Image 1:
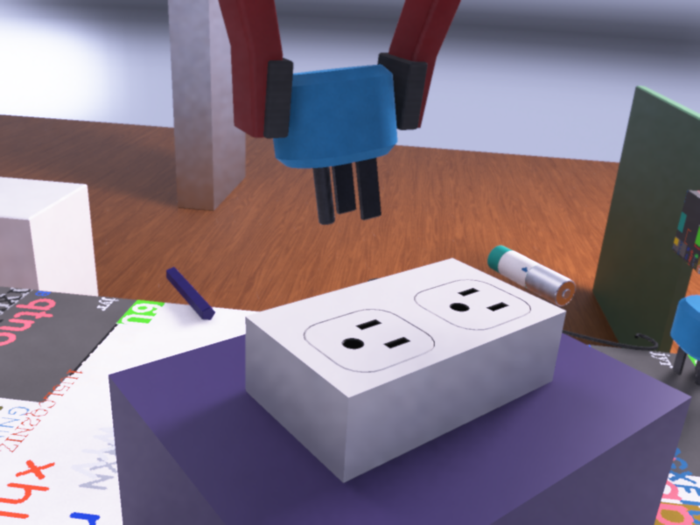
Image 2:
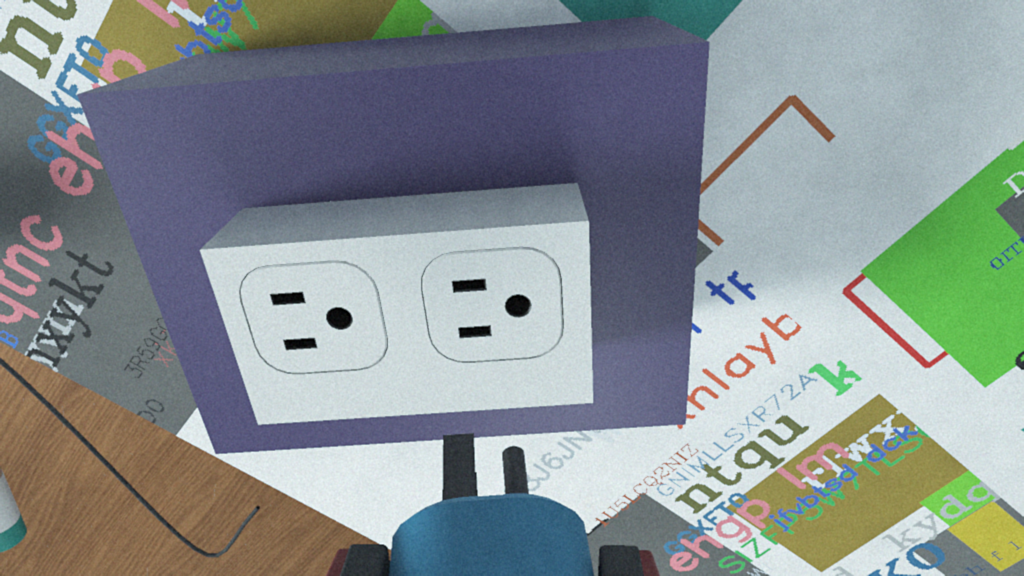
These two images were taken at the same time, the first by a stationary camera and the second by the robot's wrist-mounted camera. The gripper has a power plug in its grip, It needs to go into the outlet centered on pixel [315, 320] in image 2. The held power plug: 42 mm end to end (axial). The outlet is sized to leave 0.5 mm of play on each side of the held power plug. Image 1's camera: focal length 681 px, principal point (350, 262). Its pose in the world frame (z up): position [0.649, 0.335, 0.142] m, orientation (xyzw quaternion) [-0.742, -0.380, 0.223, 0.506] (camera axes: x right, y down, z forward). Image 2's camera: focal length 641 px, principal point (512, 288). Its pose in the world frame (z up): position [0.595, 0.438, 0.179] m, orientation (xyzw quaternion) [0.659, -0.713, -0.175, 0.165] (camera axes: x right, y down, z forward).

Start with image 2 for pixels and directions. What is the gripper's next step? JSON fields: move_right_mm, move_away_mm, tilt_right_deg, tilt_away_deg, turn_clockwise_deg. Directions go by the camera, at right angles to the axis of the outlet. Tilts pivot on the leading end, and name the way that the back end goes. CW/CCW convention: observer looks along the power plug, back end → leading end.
{"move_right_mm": -44.0, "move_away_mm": -2.1, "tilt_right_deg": -7, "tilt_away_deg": -8, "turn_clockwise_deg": -3}
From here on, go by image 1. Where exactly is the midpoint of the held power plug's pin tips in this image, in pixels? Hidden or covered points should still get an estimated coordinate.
(344, 218)
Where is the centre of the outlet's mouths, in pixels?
(472, 302)
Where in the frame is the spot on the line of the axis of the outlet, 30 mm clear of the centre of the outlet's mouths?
(484, 214)
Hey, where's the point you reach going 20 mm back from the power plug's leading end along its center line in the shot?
(337, 149)
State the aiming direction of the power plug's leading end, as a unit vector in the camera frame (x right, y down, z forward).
[0.10, 0.95, 0.30]
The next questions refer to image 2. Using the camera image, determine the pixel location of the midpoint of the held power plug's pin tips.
(485, 453)
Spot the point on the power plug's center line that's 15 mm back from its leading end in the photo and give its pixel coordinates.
(488, 516)
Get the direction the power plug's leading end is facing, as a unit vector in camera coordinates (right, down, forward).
[-0.08, -0.60, 0.79]
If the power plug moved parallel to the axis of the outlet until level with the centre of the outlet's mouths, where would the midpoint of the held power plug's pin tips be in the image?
(488, 370)
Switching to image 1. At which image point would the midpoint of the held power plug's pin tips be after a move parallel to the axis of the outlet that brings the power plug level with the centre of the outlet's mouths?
(339, 311)
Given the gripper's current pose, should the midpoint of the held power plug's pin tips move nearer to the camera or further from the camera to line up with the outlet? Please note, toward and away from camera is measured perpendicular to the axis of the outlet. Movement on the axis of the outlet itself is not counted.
further
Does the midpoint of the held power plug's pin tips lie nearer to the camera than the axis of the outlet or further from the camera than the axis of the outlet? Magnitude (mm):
16 mm nearer
